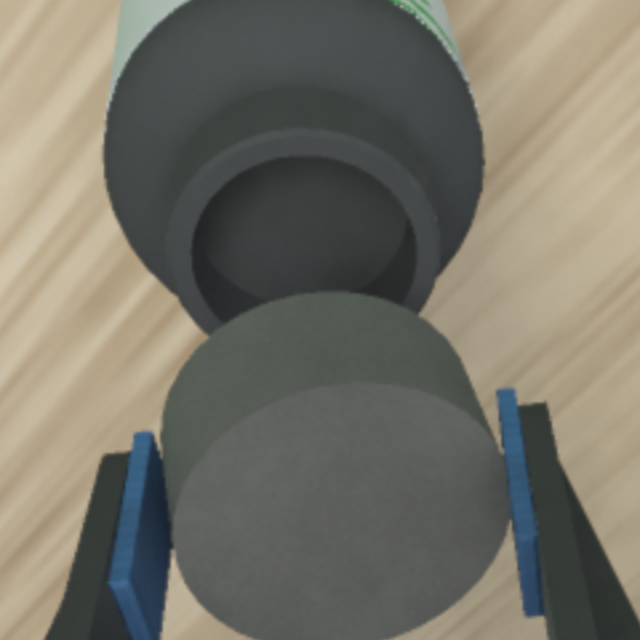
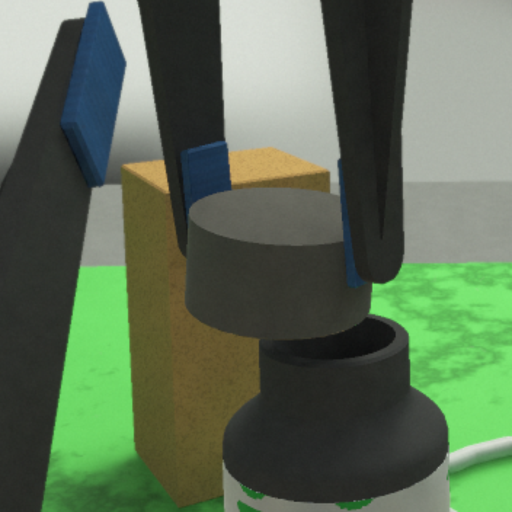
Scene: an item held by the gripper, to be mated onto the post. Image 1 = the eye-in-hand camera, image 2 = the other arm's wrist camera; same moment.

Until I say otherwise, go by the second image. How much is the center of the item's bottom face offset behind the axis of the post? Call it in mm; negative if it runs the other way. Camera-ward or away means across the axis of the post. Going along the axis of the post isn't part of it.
-10.2

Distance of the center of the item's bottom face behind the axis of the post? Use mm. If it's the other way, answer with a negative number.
-10.2

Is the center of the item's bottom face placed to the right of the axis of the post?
no

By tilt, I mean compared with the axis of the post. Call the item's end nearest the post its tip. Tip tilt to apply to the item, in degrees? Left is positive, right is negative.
-5°

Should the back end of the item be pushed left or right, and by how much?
Left, 5°

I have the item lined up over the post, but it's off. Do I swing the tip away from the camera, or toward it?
Toward the camera.
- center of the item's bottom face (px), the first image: [320, 428]
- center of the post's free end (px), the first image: [305, 259]
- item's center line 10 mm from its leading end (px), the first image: [335, 484]
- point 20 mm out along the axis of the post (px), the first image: [315, 365]
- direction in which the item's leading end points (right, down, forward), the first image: [-0.24, -0.63, 0.74]
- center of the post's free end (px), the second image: [334, 336]
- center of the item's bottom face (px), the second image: [278, 302]
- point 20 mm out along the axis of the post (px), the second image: [332, 237]
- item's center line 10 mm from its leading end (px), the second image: [282, 250]
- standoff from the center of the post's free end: 10.9 mm
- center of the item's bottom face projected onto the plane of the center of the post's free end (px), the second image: [280, 358]
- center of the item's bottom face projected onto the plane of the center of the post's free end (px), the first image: [315, 371]

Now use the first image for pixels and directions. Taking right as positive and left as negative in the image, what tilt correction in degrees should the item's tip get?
6°
